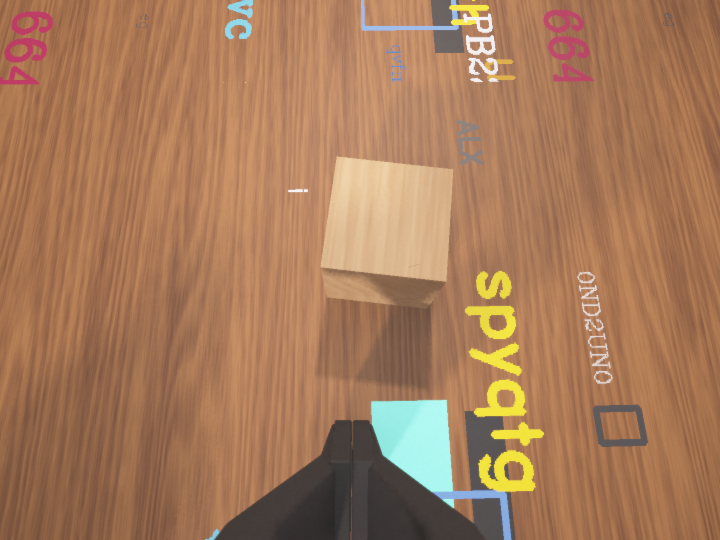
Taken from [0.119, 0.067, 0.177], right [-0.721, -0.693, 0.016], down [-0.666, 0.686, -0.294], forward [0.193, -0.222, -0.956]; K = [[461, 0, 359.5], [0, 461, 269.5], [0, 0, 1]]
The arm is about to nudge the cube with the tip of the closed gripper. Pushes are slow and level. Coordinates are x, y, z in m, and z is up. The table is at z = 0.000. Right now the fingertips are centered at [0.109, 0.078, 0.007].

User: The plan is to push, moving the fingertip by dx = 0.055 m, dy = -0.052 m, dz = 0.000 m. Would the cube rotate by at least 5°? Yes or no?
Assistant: Yes

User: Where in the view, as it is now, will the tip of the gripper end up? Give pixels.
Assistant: [344, 249]

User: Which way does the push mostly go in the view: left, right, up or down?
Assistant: up

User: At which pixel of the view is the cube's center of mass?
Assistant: [385, 238]

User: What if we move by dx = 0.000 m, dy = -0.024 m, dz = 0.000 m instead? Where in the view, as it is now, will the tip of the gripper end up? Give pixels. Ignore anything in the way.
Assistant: [398, 406]

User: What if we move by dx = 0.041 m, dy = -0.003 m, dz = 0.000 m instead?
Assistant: [275, 367]

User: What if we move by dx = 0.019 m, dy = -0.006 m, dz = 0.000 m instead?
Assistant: [326, 404]
